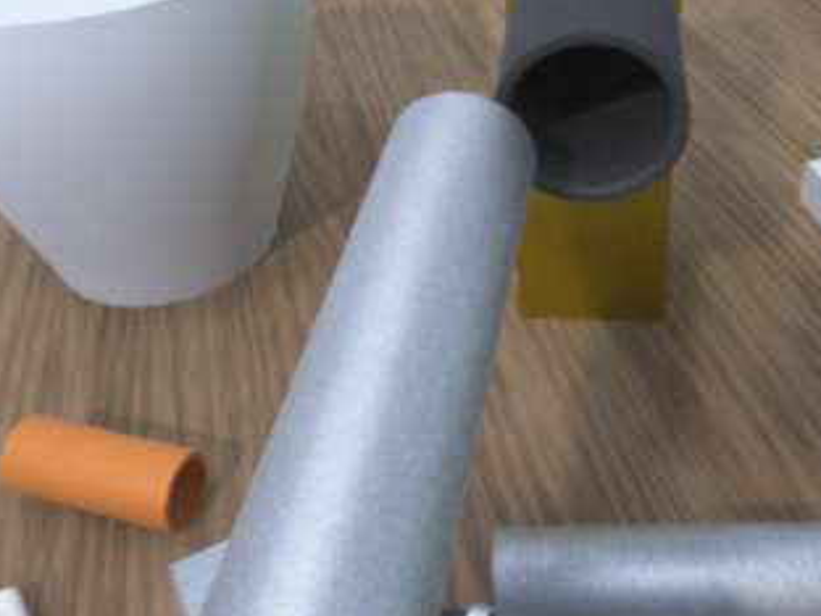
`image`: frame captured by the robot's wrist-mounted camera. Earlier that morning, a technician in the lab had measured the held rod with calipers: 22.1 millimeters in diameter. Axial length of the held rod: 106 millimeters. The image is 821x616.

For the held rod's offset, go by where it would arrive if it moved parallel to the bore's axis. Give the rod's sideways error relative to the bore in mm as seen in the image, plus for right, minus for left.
-18.4 mm
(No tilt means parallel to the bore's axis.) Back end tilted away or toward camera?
away
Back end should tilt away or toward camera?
toward
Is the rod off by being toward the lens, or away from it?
Away from the lens, 4.1 mm.
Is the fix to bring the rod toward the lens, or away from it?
Toward the lens, 4.1 mm.
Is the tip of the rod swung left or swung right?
It's swung right.
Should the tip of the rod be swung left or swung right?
It should be swung left.
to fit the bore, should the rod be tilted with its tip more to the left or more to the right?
left
